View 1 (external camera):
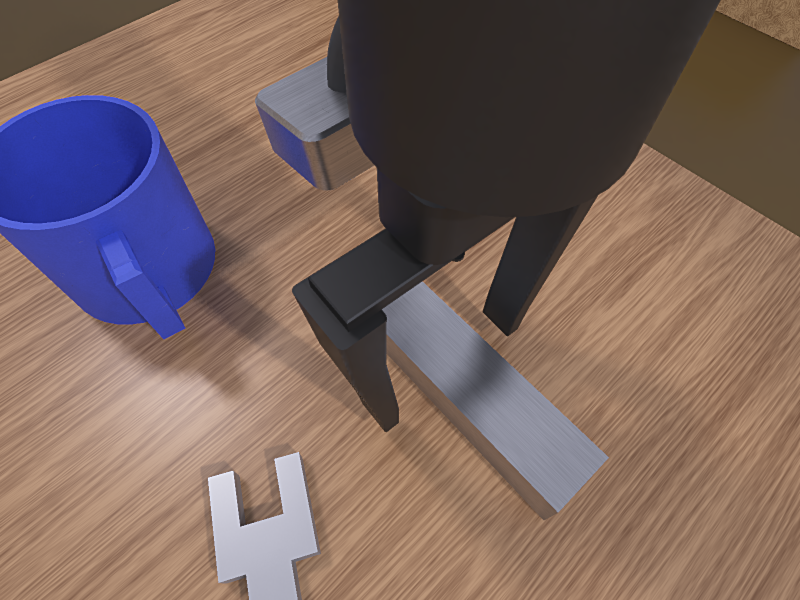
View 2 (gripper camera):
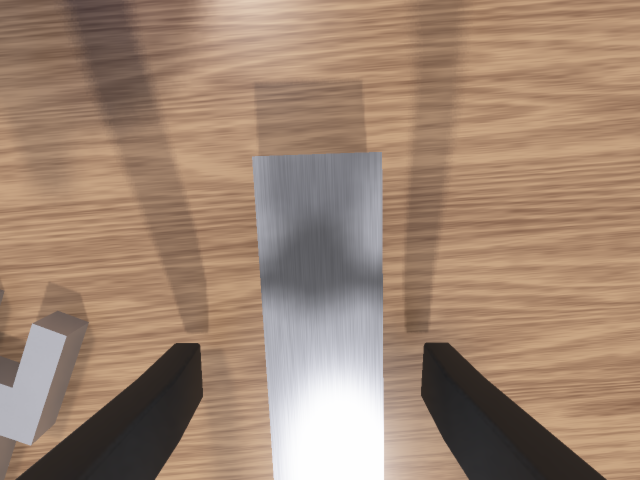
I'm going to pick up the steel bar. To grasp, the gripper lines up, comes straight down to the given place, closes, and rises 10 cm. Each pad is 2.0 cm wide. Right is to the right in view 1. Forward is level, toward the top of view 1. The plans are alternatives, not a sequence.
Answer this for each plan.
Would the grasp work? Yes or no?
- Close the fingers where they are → Yes
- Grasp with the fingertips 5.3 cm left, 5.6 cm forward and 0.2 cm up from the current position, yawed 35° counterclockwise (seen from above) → No
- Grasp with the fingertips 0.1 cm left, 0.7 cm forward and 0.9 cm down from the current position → Yes
